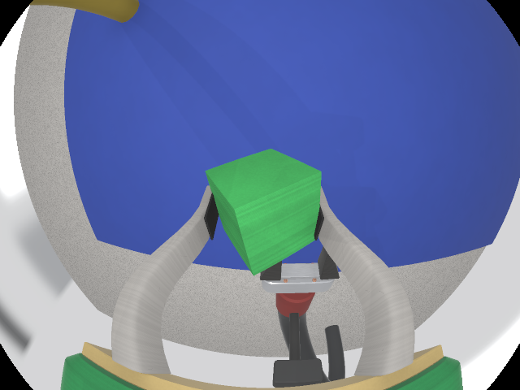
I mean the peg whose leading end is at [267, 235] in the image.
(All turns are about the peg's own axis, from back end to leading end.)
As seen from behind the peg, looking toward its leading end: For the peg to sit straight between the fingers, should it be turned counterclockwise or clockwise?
Clockwise
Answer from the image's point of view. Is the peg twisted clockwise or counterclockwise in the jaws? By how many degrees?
31° counterclockwise
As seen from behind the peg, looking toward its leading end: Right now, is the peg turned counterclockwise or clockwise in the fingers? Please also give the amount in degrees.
31° counterclockwise
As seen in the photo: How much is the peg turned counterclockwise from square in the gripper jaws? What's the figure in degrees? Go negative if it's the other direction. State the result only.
+31
